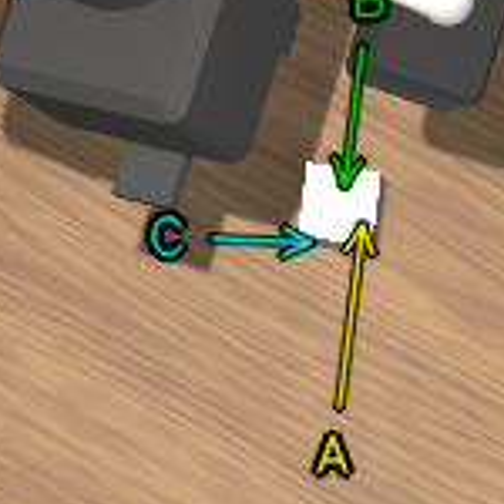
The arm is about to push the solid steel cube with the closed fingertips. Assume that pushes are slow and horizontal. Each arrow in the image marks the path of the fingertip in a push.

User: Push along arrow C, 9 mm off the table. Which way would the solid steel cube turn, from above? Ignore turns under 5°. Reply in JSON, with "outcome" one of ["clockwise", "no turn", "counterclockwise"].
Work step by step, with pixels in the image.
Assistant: The push goes from [212, 238] to [310, 242].
In the image, it goes mostly right.
The center of mass is at [340, 209].
The push's line passes below the center of mass.
Pushing right, below the center of mass, turns it counterclockwise.
Answer: {"outcome": "counterclockwise"}
